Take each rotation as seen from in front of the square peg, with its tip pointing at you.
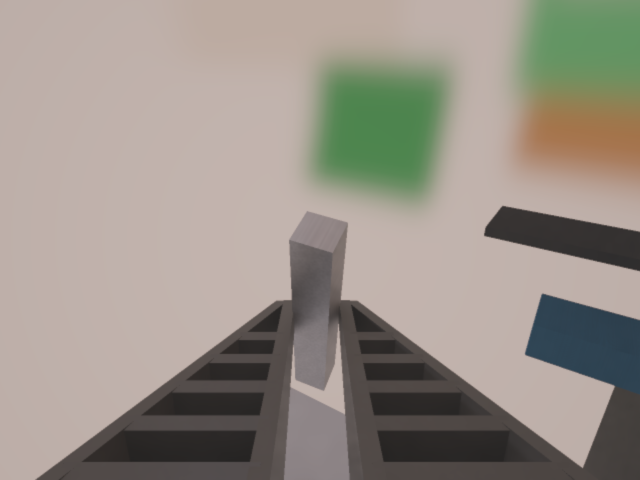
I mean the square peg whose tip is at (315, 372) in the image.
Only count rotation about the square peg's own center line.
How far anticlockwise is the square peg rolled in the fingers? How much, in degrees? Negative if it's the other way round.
22
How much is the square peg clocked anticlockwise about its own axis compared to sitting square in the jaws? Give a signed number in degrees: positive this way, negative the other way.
22
